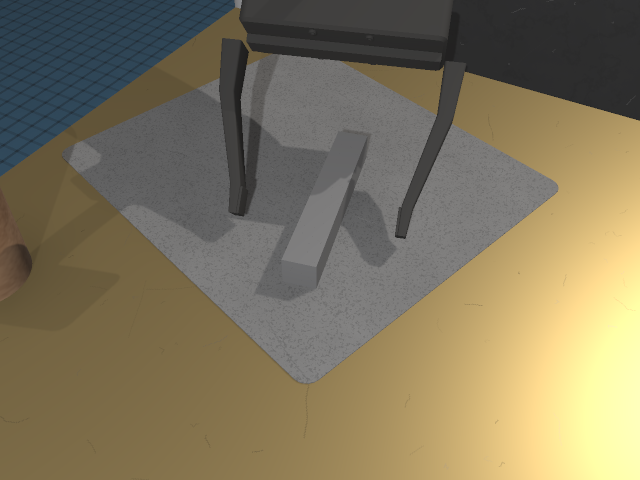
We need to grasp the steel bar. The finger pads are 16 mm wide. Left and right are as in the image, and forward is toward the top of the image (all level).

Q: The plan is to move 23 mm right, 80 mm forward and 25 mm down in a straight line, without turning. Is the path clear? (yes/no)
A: no
